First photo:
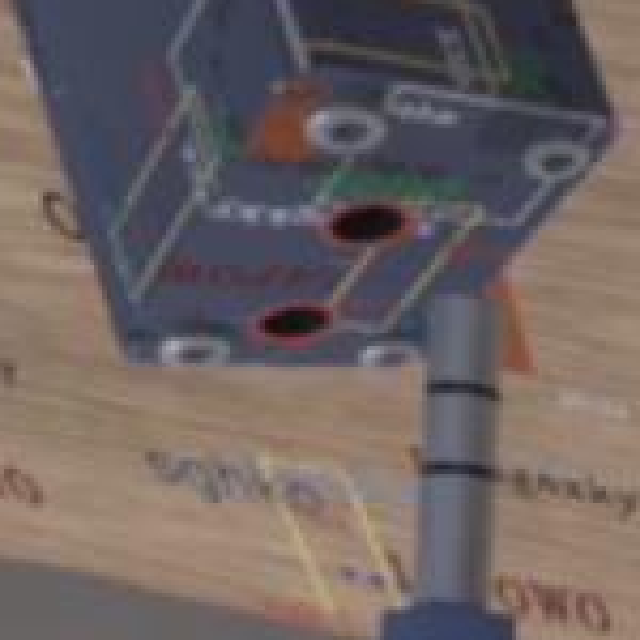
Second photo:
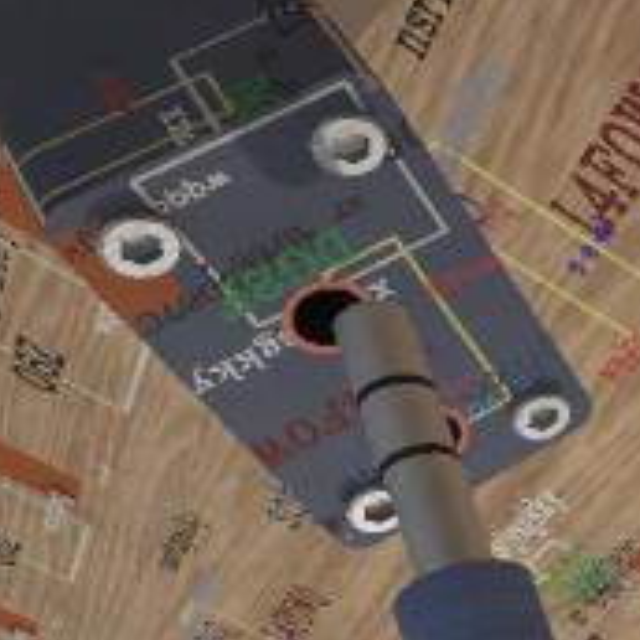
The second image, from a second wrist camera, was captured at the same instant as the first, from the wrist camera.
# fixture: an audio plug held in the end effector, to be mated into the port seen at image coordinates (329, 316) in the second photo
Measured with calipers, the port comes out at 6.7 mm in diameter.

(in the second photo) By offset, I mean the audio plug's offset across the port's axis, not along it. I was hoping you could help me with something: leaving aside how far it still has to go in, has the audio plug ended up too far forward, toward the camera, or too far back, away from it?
forward
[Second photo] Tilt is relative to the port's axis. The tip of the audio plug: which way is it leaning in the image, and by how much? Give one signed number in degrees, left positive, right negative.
-12°
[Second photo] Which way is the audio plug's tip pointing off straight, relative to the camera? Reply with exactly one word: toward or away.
toward
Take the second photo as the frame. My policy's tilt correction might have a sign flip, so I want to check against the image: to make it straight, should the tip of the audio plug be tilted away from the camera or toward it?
The tip should be tilted away from the camera.
